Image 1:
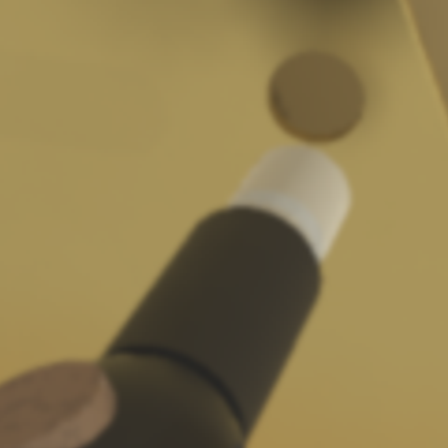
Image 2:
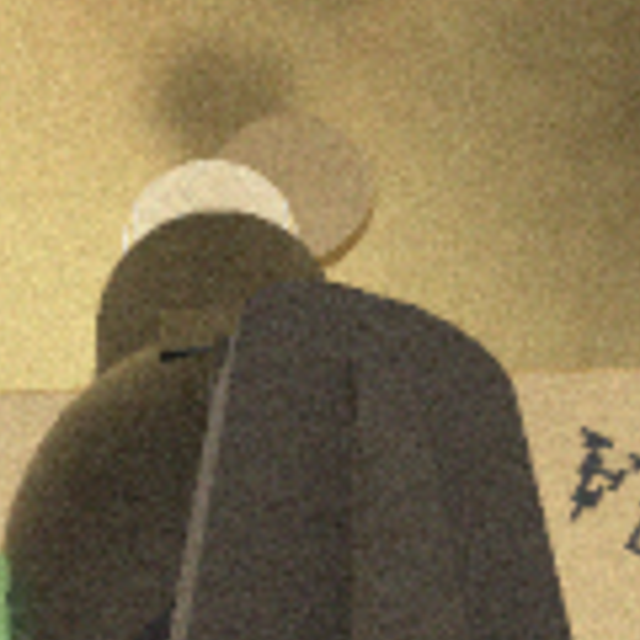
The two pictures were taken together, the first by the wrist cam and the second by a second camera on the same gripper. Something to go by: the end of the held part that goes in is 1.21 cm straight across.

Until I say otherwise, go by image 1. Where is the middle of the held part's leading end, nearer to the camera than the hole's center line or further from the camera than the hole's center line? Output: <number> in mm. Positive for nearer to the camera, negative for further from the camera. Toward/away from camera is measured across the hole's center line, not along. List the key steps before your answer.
Image 1: tip at x=300, y=190, hole at x=315, y=98
Image 2: tip at x=210, y=243, hole at x=290, y=195
Let g be the gap along the axis, d the offset away from image 1's camera, and s the offset to the right in image 1
s ≈ 1.9 mm
In image 1 it looks 10.8 mm out along the axis: 0.4 g + 0.92 d - 0.01 s = 10.8
In image 2 it looks 3.1 mm out along the axis: 0.35 g - 0.58 d + 0.73 s = 3.1
Solving: g = 14.2 mm, d = 5.6 mm
=> -5.6
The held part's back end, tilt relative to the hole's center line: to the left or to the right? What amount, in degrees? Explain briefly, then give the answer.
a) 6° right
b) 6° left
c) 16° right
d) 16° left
Tip at x=300, y=190
30 mm back along its center line: x=222, y=319
If it were straight, that would be at x=256, y=322
The difference has a component of 33.0 px to the left
At about 10.2 px/mm, that's 33.0 / 10.2 = 3.2 mm
Its back end leans asin(3.2 / 30) = 6° that way, so its tip points to the right
=> b
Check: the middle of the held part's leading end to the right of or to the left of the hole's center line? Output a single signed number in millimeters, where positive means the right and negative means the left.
+1.9
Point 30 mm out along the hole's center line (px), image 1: x=277, y=204
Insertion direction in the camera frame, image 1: [0.07, -0.33, 0.94]
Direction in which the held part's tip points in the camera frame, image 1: [0.18, -0.33, 0.93]
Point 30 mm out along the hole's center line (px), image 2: x=295, y=361
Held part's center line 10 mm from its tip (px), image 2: x=213, y=284
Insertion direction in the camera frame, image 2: [-0.03, -0.18, 0.98]
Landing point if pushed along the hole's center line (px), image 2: x=213, y=172
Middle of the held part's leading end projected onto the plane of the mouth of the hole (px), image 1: x=316, y=142
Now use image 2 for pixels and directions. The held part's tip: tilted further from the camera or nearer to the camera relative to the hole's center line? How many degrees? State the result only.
6° further
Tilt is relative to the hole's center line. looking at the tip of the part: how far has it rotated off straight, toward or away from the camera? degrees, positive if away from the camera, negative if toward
+6°
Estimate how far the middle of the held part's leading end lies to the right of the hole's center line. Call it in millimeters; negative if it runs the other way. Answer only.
-5.7
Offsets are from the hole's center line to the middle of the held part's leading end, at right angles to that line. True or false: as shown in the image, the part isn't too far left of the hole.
False
